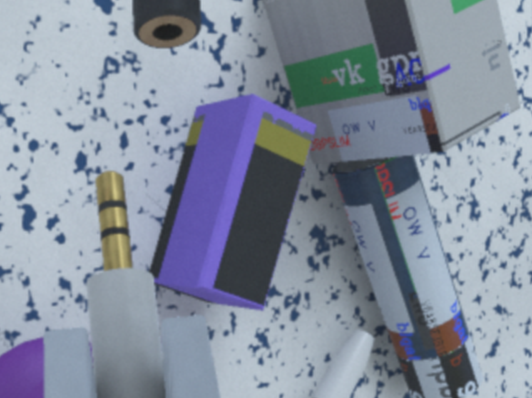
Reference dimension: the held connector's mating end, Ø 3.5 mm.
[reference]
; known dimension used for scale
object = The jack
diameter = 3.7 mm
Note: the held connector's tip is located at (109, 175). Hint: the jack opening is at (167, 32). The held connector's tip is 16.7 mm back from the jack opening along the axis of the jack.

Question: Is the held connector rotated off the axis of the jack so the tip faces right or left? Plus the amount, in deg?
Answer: Left, 3.7°

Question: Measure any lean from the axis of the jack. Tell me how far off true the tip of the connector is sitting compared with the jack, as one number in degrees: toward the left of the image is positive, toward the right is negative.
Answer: 3.7°

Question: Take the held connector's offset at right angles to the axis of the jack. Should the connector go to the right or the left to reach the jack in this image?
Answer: The right

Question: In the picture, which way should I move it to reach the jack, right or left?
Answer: right

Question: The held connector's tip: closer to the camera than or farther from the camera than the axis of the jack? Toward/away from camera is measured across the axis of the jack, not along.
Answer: Farther

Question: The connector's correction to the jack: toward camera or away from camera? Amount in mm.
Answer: Toward camera, 3 mm.

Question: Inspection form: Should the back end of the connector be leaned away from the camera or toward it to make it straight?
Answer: The back end should be leaned 6.7° away from the camera.

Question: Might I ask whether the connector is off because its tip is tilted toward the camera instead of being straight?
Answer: No
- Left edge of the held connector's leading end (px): (99, 176)
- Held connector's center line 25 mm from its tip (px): (128, 371)
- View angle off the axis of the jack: 58.9°
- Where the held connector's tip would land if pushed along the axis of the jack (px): (104, 50)
